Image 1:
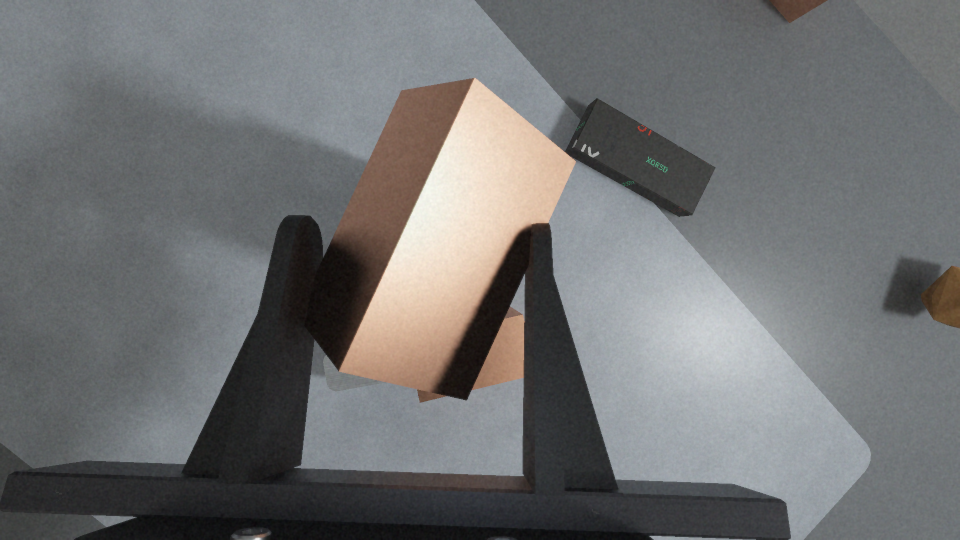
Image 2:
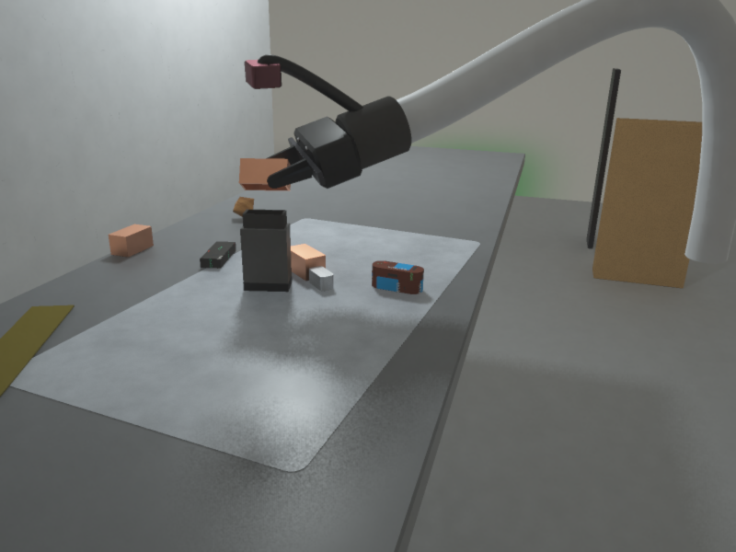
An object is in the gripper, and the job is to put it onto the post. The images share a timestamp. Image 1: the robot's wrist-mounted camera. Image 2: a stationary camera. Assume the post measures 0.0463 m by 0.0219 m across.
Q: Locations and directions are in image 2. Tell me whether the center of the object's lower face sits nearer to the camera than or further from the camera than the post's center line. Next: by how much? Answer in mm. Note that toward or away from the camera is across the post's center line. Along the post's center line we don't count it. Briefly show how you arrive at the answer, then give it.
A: Leading end at (265, 187), post at (264, 212)
Gap along the axis ≈ 27.7 mm
Pushed straight on, it lands at (266, 211)
Its miss has a component of 0.9 px further from the camera
Scale that way ≈ 0.23 px/mm
Offset = 0.9 / 0.23 = 3.9 mm
Answer: 3.9 mm further

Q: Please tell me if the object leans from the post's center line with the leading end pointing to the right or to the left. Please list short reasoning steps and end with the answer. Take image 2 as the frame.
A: Leading end at (265, 187)
20 mm back along its center line: (265, 170)
If it were straight, that would be at (264, 169)
The difference has a component of 1.7 px to the right
At about 0.9 px/mm, that's 1.7 / 0.9 = 1.9 mm
Its back end leans asin(1.9 / 20) = 5° that way, so its leading end points to the left
Answer: Left

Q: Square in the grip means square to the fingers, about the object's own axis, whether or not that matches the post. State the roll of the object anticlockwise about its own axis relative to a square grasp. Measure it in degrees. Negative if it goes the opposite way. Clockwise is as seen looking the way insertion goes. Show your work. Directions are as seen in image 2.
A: Across its leading end, its midline runs from (241, 186) to (288, 187)
Square in the fingers, that would run from (242, 183) to (287, 190)
So it's rolled about 28° clockwise
Answer: -28

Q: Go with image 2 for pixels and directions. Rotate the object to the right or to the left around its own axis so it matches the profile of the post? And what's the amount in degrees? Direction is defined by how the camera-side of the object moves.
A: 1° right

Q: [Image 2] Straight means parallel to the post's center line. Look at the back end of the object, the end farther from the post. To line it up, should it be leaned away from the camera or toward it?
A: Toward it

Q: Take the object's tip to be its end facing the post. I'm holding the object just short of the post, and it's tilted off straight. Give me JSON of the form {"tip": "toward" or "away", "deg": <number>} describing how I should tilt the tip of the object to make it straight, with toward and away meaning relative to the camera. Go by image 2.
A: {"tip": "away", "deg": 29}
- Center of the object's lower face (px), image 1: (402, 228)
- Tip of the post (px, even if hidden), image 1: (394, 223)
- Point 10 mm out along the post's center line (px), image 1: (392, 222)
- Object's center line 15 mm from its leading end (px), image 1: (434, 240)
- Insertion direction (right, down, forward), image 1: [-0.13, -0.05, 0.99]
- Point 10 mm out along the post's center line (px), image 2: (264, 203)
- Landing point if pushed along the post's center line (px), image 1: (406, 232)

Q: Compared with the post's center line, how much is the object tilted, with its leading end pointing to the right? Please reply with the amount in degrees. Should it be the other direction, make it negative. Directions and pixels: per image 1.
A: -27

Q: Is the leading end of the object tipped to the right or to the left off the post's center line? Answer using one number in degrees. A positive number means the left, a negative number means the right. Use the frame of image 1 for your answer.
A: 27

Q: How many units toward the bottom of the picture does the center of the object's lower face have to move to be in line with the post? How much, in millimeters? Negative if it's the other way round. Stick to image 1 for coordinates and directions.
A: -2.4

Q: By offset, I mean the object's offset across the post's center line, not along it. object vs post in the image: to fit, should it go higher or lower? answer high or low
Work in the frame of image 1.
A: high
